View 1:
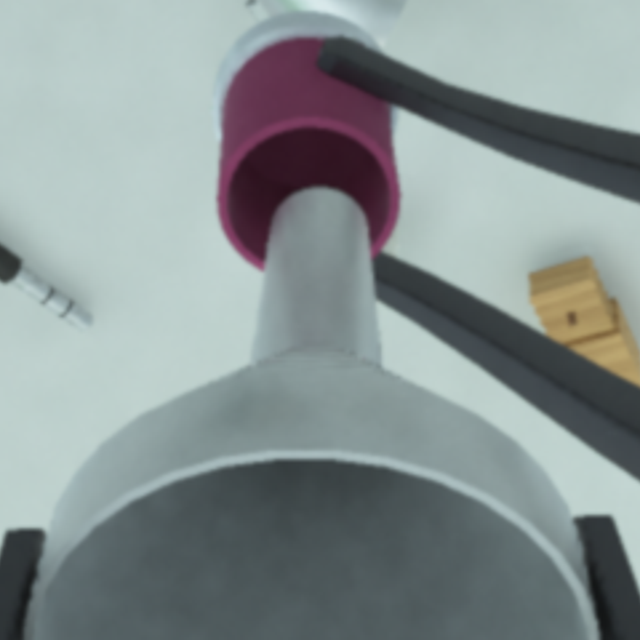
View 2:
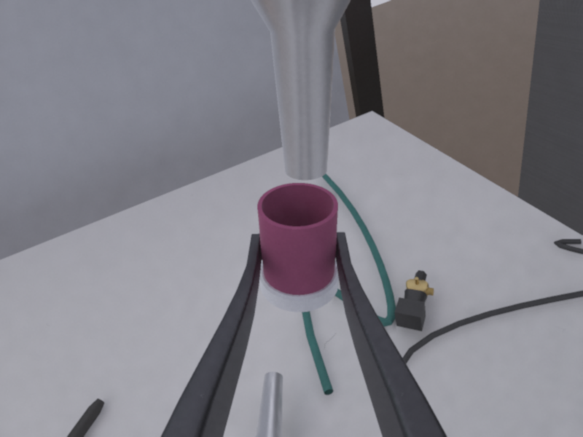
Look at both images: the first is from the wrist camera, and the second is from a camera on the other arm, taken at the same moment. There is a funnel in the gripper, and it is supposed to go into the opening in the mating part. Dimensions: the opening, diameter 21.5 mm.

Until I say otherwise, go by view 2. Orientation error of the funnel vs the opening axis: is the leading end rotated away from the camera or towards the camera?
Towards
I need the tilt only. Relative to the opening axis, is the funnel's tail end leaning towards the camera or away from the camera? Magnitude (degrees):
Away, 2°
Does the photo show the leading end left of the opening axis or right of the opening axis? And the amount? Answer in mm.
Right, 2.6 mm
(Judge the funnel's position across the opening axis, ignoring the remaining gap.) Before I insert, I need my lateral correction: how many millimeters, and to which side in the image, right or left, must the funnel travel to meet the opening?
2.6 mm, left
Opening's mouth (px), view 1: (308, 202)
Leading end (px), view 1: (319, 231)
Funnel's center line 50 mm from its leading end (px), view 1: (313, 487)
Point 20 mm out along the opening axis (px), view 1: (311, 281)
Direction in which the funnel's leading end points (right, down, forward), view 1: [0.05, -0.60, 0.80]
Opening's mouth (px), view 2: (297, 204)
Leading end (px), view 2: (306, 169)
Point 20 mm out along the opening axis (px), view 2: (296, 143)
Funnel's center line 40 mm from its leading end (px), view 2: (302, 11)
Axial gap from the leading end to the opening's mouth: 11.8 mm
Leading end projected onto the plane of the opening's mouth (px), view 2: (306, 204)
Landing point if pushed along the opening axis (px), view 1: (317, 186)
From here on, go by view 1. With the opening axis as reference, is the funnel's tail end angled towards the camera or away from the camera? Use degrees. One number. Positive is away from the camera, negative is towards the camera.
0
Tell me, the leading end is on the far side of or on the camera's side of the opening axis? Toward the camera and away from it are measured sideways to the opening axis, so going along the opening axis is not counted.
Camera's side
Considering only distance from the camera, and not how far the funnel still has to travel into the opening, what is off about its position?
It is too close to the camera
